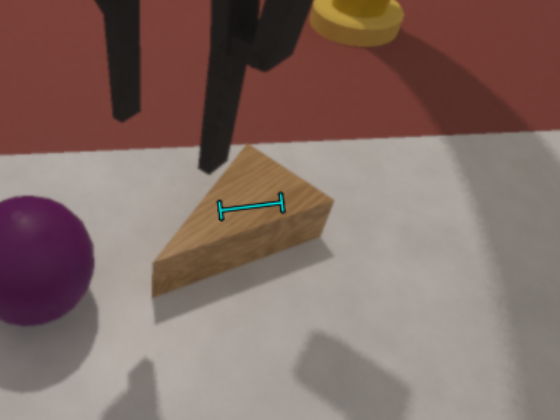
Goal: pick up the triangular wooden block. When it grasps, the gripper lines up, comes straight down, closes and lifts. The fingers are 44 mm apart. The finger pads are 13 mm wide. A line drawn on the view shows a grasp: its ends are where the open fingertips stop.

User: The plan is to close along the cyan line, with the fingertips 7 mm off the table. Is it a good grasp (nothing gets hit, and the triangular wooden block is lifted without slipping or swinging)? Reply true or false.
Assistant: false
